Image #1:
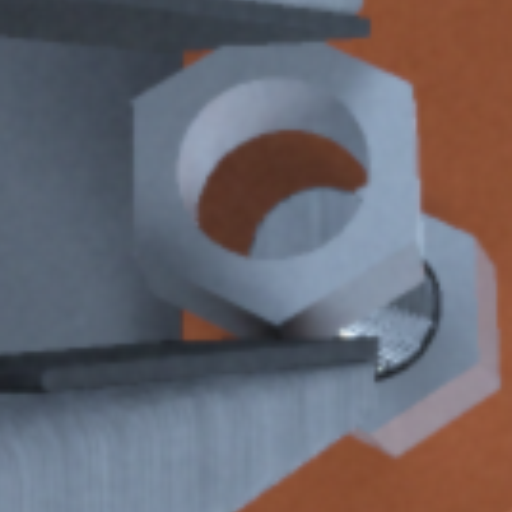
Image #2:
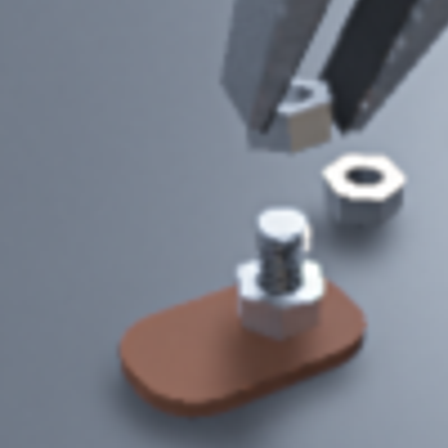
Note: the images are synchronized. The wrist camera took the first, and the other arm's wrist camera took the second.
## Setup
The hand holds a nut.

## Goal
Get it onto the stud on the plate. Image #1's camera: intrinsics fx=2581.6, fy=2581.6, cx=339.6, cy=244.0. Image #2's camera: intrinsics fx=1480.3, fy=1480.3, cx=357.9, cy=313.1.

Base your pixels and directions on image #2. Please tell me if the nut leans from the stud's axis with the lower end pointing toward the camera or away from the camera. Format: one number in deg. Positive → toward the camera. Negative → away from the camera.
8

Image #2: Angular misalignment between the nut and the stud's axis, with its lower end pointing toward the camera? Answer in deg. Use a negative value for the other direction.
8

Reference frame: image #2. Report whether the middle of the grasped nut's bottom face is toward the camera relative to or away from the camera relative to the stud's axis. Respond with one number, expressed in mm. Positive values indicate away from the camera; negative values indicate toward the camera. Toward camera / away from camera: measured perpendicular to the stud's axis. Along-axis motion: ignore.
3.6

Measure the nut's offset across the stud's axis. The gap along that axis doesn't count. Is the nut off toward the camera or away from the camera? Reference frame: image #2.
away from the camera

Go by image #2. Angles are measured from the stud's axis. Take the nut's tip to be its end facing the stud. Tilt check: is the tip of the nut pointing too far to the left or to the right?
right

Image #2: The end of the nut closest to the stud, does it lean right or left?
It leans right.

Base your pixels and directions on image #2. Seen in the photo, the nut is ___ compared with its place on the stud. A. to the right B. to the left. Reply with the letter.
A

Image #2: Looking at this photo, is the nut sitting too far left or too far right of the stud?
It's sitting too far right.
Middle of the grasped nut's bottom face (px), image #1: [286, 215]
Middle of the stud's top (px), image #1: [317, 254]
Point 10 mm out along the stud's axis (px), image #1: [278, 211]
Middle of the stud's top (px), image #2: [281, 222]
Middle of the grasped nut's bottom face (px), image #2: [289, 136]
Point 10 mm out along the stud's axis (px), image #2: [283, 179]
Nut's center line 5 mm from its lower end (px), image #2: [286, 112]
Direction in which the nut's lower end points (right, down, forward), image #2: [0.06, 0.87, 0.50]
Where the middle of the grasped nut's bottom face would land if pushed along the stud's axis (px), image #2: [286, 212]
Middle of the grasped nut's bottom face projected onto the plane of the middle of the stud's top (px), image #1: [355, 291]

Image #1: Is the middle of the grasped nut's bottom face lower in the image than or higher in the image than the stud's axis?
Lower

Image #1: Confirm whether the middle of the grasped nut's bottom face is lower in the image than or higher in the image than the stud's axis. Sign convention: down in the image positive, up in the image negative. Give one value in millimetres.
2.7

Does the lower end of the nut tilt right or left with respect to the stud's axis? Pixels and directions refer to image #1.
Left

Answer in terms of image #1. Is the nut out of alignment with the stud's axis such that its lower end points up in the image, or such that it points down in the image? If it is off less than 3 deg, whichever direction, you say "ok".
ok
